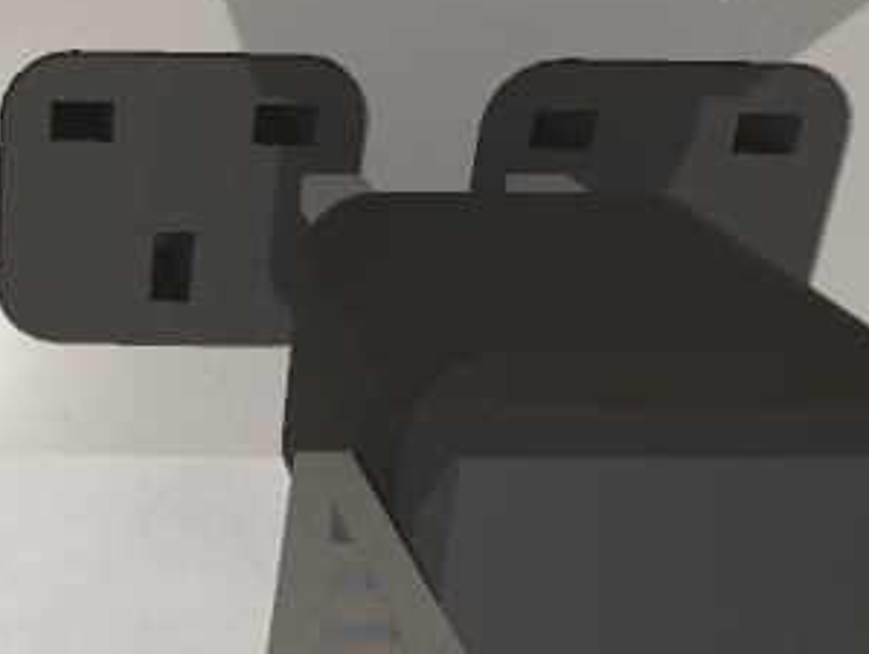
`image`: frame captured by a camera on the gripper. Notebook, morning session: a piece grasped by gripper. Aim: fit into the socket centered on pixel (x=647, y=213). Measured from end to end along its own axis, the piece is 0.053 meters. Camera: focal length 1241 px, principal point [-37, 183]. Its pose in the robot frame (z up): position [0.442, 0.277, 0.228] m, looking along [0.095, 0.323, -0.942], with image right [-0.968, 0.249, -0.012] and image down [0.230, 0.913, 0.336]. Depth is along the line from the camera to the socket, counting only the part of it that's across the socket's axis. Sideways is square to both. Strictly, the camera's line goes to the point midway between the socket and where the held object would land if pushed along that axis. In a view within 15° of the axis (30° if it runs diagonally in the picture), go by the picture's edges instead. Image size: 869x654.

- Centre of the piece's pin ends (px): [420, 270]
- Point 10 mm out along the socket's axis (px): [696, 248]
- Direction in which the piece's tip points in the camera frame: [0.01, -0.34, 0.94]
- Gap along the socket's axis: 1.5 mm
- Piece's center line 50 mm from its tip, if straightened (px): [646, 543]
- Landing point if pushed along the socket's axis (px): [415, 264]

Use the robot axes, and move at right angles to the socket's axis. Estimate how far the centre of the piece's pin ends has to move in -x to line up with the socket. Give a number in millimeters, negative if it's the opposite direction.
25.6

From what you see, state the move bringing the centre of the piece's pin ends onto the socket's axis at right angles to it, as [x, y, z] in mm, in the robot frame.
[-25.6, 0.1, 0.0]

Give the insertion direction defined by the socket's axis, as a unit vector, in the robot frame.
[0.00, 0.00, -1.00]

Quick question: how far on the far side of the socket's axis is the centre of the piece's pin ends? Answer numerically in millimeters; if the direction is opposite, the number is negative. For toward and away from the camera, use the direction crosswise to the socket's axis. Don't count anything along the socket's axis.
-14.8

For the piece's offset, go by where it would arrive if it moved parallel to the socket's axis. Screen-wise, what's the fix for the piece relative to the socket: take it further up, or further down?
Take it further up on the screen.

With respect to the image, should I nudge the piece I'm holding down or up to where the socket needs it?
up
